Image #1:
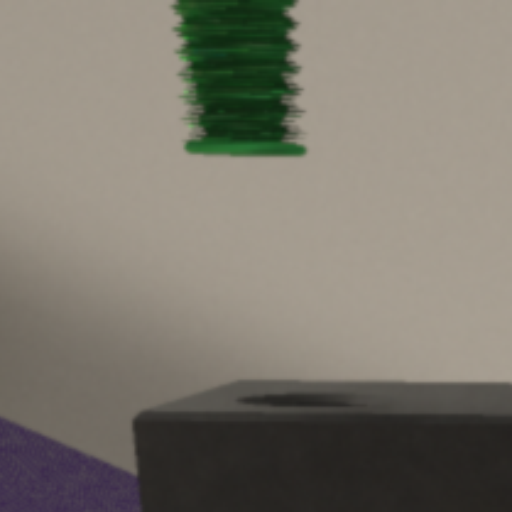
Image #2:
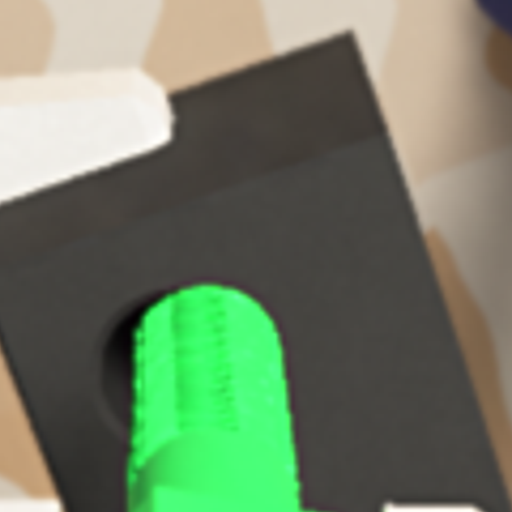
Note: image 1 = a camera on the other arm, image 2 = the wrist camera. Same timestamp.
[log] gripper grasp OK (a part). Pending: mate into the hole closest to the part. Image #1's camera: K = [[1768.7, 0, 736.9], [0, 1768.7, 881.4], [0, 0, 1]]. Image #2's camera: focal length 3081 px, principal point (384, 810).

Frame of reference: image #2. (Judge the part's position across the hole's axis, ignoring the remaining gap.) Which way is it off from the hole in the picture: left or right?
Right

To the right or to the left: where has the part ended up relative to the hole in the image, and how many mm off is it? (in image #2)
To the right, 2.1 mm

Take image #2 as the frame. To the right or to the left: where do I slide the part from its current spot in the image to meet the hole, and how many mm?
To the left, 2.1 mm

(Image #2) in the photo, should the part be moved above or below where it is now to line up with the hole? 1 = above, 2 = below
2

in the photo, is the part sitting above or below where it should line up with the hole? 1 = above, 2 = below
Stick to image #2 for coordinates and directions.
1
